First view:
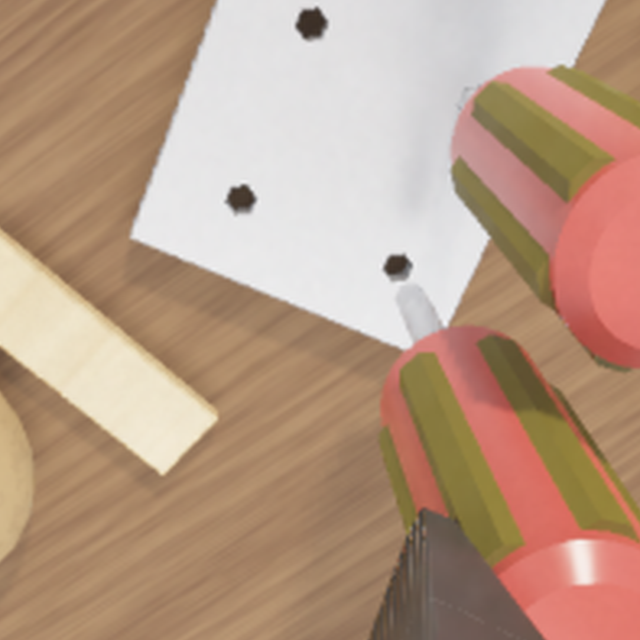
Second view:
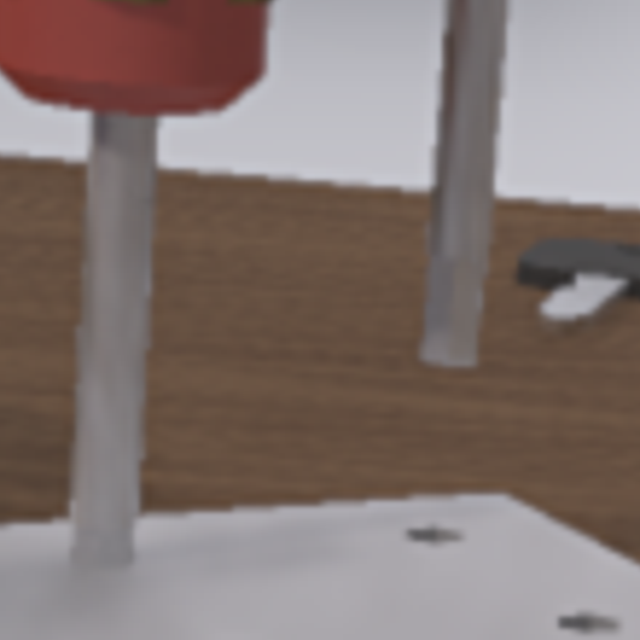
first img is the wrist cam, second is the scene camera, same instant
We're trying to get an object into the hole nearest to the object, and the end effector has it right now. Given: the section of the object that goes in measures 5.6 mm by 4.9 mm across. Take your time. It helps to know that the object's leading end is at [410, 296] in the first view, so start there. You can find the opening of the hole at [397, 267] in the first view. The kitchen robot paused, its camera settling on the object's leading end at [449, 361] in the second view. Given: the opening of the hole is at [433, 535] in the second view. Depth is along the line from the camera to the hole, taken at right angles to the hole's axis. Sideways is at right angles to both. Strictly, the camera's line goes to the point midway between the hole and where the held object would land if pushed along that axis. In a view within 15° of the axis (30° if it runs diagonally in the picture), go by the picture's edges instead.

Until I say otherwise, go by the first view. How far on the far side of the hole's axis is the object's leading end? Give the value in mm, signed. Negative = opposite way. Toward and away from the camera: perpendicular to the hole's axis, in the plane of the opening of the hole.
0.5
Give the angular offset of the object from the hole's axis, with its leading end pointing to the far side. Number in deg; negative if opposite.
-1
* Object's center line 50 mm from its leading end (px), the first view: [461, 403]
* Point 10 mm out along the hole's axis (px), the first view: [405, 282]
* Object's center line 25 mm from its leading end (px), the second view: [470, 93]
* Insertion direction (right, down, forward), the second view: [-0.10, 0.98, 0.17]
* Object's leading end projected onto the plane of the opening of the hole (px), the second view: [438, 534]
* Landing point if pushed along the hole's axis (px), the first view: [397, 270]
